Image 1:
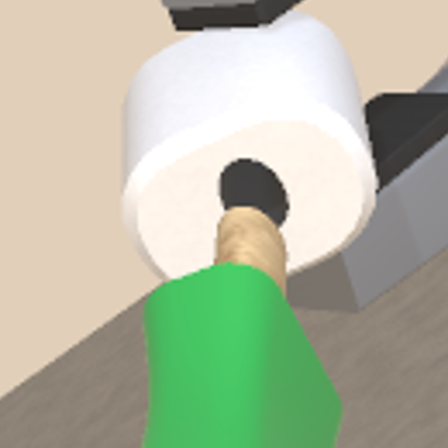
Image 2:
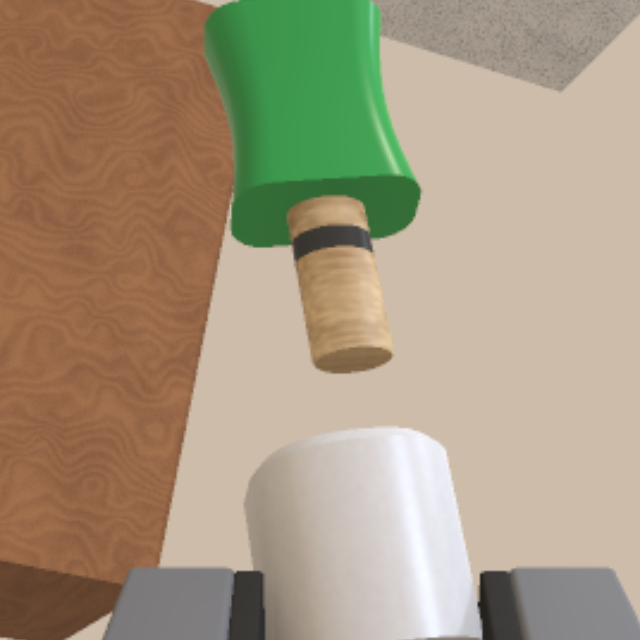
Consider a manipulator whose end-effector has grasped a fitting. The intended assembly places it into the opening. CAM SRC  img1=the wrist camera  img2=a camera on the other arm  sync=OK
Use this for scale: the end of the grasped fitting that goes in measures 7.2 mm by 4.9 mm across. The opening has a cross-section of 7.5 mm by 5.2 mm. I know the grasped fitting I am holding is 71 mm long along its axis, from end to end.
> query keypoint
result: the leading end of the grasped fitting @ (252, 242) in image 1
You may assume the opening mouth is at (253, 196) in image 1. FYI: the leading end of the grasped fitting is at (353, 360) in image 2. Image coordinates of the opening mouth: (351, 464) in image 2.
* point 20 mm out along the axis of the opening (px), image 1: (267, 341)
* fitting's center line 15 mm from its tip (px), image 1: (244, 362)
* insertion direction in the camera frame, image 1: [0.00, -0.64, 0.77]
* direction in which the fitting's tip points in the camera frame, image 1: [0.08, -0.66, 0.75]
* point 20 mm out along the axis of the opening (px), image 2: (314, 254)
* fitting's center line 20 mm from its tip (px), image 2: (318, 172)
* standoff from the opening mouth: 9.3 mm
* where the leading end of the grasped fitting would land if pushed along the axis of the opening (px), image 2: (372, 461)
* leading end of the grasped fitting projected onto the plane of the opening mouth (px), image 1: (246, 179)
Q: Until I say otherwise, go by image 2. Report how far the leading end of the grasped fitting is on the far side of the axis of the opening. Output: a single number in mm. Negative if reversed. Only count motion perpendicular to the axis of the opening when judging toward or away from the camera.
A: 0.2
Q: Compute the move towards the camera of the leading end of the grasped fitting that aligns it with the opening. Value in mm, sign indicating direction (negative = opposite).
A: 0.2
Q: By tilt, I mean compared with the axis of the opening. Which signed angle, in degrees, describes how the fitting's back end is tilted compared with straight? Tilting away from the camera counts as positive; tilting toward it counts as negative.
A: +5.0°
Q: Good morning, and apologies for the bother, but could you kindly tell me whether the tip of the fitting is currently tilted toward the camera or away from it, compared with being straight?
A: Toward
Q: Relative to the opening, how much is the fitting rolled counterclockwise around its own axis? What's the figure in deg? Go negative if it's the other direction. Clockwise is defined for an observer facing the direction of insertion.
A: -0.9
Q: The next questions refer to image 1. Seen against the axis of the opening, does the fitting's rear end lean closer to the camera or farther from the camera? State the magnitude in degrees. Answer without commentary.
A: 1.0° farther
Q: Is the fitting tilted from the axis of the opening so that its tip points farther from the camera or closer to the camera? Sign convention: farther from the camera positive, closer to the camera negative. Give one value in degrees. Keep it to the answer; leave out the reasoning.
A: -1.0
